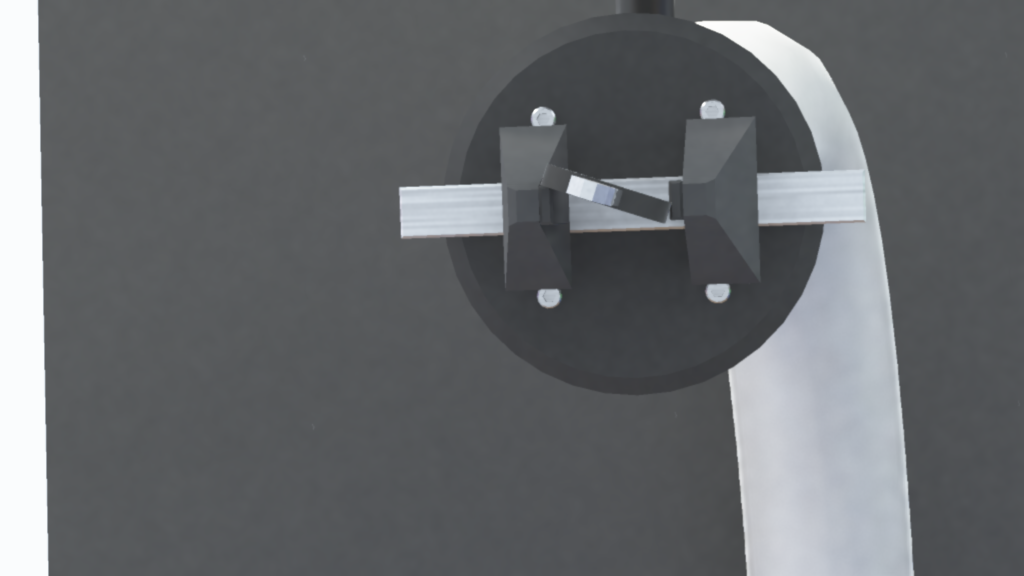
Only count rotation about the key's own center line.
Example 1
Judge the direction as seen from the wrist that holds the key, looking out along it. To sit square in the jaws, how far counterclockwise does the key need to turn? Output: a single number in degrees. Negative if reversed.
-19.5
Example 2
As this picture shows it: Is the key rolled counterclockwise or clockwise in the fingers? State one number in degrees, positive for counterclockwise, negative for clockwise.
-19.5
